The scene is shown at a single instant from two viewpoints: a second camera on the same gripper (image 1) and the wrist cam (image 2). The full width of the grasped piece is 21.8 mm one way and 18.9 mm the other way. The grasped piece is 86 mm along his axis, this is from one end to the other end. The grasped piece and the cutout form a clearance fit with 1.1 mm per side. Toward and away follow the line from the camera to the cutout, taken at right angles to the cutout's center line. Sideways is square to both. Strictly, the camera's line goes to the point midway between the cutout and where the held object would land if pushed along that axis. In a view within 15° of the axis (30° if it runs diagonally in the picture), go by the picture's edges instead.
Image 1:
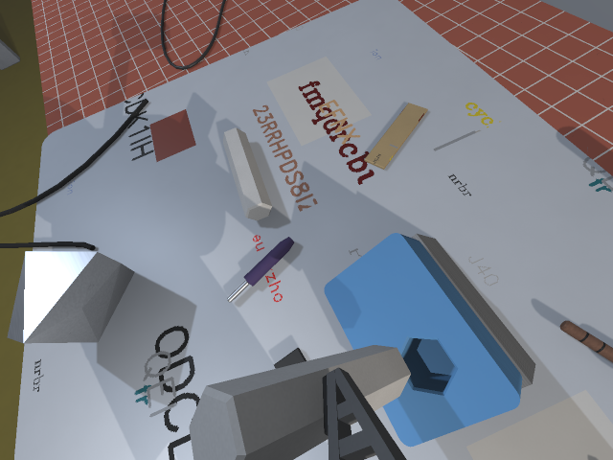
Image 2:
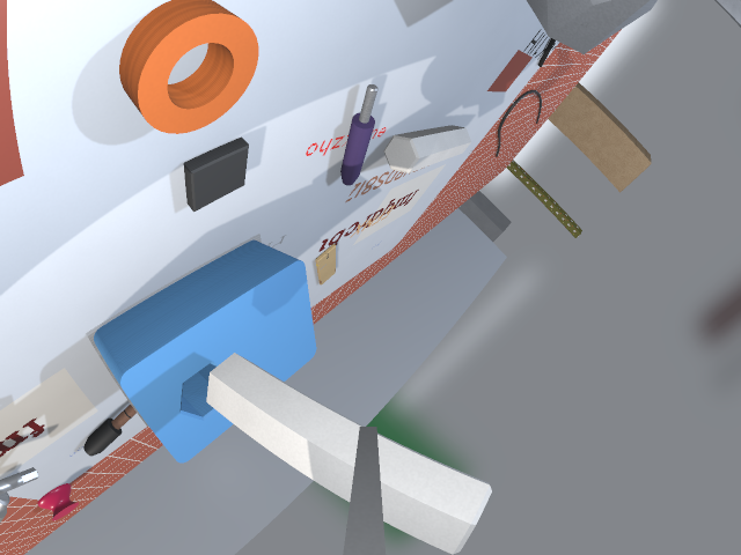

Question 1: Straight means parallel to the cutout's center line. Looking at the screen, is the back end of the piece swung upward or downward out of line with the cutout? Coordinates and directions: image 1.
upward
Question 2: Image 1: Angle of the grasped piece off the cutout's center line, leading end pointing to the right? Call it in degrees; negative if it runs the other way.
3
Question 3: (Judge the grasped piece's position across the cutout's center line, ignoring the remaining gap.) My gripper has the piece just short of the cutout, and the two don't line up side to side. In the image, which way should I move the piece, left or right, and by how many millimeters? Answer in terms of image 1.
Right, 12.6 mm
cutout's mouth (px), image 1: (424,364)
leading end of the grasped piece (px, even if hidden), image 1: (387,368)
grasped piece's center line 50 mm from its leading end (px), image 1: (315,397)
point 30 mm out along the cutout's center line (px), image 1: (400,383)
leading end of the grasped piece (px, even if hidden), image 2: (228,380)
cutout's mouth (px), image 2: (207,392)
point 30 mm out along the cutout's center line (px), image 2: (259,440)
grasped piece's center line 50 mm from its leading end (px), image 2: (351,459)
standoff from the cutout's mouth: 11.4 mm
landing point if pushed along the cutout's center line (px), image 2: (209,363)
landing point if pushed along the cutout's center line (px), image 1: (397,363)
